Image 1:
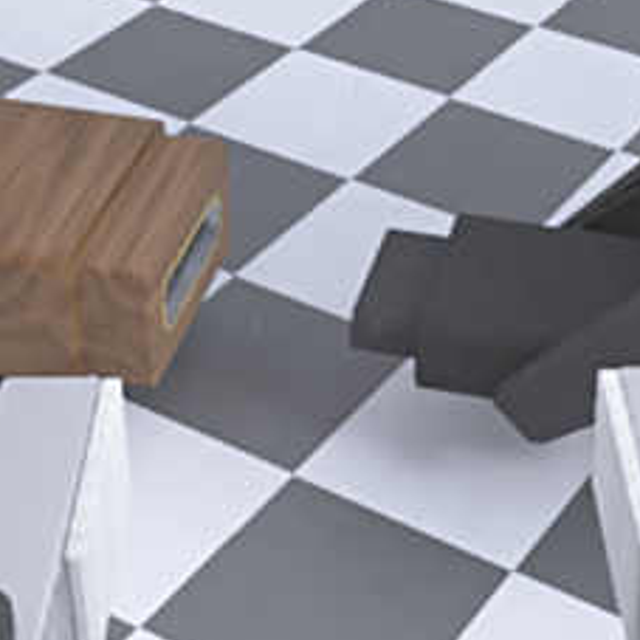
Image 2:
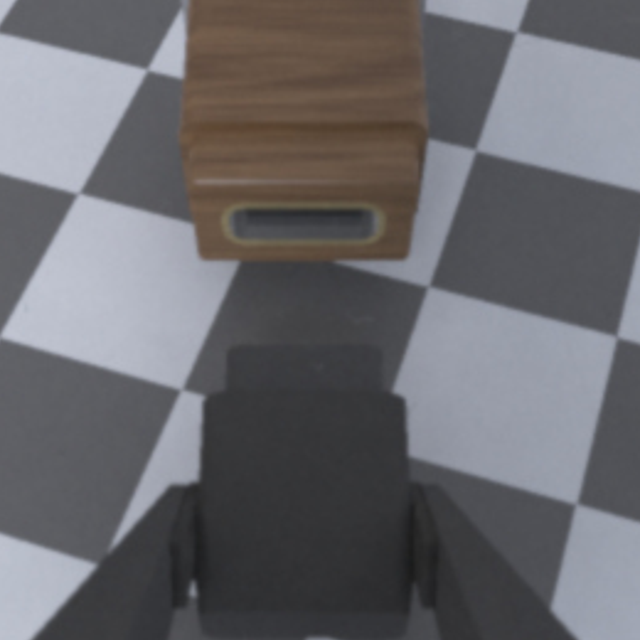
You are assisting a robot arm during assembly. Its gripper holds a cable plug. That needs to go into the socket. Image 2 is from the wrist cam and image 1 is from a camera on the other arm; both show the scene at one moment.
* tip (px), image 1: (369, 286)
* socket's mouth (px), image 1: (193, 260)
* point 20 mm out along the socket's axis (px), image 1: (327, 281)
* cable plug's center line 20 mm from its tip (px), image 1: (508, 308)
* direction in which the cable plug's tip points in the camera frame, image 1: [-0.97, -0.15, 0.19]
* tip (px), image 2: (304, 356)
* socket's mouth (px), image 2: (303, 224)
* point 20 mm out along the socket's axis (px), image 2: (303, 324)
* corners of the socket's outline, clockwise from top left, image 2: (227, 208), (379, 208), (376, 239), (230, 239)
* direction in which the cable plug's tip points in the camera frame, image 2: [0.00, -0.90, 0.43]
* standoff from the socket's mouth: 26.2 mm
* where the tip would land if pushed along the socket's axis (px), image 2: (304, 223)
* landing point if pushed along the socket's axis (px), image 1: (193, 258)
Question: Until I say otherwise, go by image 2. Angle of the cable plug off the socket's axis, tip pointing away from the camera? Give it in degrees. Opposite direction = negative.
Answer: 0
